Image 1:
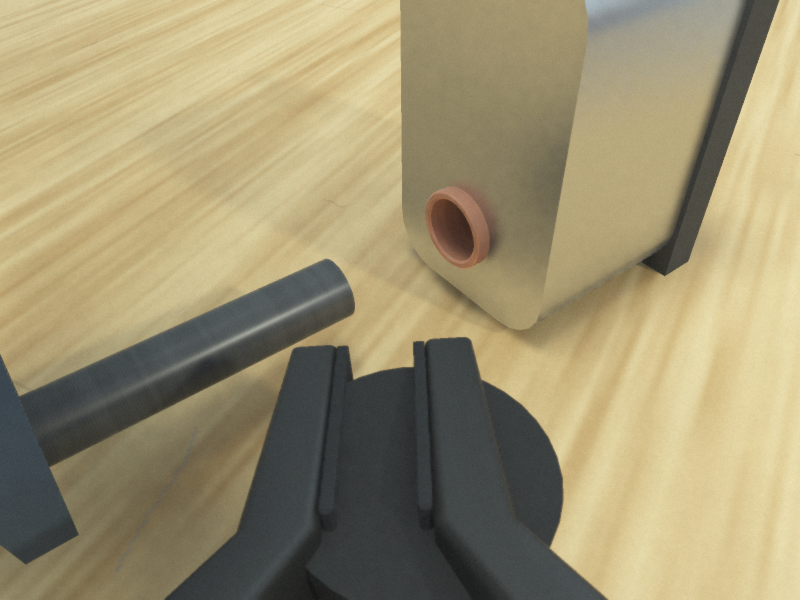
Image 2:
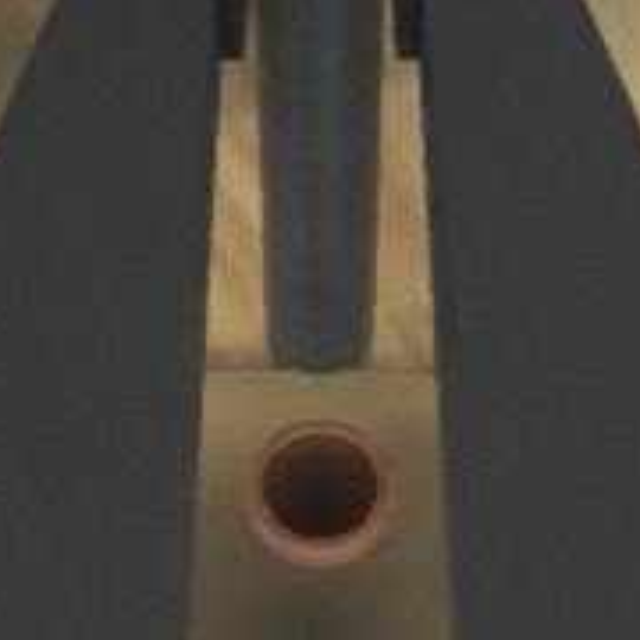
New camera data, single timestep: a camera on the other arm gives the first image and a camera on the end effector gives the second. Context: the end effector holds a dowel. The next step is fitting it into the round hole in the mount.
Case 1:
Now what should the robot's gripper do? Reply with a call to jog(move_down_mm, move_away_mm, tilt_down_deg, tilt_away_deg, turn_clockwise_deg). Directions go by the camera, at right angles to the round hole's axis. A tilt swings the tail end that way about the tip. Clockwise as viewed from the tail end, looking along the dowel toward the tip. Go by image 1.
jog(-0.5, -0.4, 0, 0, 0)

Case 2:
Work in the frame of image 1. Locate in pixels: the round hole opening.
(450, 231)

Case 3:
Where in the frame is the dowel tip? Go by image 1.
(337, 287)

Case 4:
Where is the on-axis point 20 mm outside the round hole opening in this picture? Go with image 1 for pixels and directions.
(368, 269)

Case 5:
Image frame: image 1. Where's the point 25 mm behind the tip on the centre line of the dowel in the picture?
(212, 347)

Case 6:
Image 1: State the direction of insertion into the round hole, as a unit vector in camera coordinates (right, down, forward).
[0.80, -0.41, 0.44]

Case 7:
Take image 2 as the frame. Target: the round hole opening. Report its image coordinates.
(320, 481)

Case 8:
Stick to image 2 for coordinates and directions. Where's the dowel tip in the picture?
(320, 327)

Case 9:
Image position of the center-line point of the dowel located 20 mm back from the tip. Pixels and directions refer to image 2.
(320, 198)

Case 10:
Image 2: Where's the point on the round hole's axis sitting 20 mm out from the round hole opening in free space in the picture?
(320, 374)

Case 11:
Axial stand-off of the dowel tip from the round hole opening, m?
0.0271 m

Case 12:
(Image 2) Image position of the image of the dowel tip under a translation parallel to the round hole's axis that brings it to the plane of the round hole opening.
(320, 476)

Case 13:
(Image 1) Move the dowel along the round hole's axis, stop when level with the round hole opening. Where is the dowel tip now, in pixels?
(450, 233)

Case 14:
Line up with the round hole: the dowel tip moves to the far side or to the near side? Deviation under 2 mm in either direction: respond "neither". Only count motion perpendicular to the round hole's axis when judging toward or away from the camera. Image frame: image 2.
neither

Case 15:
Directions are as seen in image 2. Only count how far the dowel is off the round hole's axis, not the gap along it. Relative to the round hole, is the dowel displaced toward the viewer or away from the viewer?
Away from the viewer
